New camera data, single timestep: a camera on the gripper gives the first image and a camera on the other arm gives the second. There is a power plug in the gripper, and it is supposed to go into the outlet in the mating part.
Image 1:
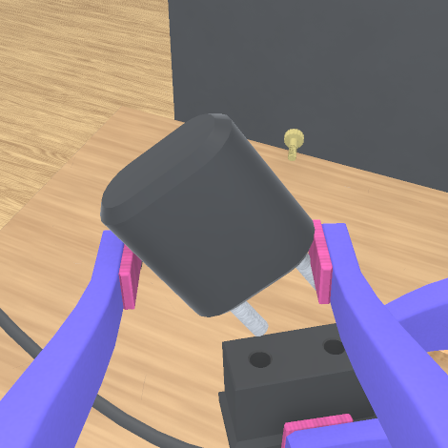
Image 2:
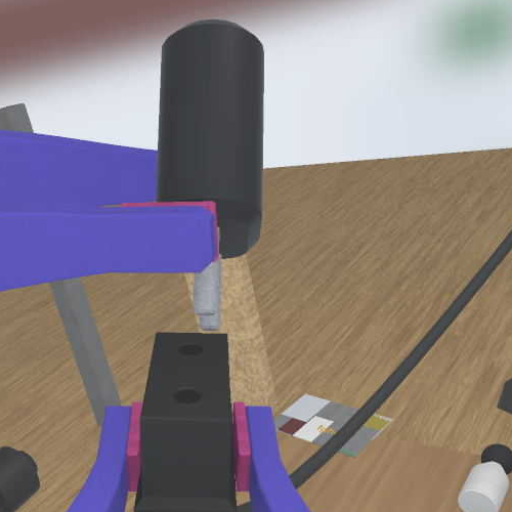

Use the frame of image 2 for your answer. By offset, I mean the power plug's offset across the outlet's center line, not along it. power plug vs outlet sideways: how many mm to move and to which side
3.5 mm, left
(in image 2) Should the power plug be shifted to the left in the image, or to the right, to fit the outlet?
It should be shifted to the left.
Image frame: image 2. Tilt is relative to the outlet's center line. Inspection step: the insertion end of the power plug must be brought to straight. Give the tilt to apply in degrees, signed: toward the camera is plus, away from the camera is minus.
-33°
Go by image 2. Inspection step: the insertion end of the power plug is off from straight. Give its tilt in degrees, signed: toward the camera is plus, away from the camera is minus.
33°
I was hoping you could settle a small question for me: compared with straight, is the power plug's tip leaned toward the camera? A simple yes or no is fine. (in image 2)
Yes
